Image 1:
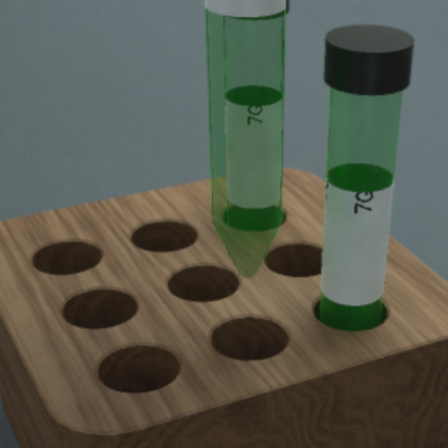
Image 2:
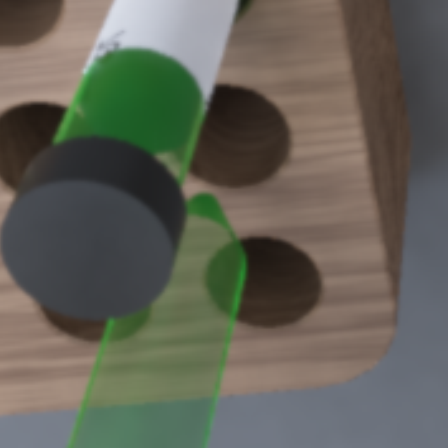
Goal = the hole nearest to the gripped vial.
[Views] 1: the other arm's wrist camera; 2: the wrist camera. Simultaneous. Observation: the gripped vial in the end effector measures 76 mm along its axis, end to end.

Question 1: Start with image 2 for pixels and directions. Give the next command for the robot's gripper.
It's lined up and straight, so slide it straight in.
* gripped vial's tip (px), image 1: (247, 273)
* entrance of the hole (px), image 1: (249, 336)
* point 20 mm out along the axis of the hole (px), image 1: (248, 217)
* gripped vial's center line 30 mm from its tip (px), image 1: (246, 66)
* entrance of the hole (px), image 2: (228, 139)
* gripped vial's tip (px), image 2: (205, 203)
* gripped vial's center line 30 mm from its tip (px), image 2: (142, 432)
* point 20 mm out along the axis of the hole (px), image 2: (195, 264)
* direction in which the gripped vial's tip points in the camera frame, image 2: [-0.01, -0.54, 0.84]
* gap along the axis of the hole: 11 mm
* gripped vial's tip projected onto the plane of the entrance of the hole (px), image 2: (222, 139)
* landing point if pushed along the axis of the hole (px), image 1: (248, 334)
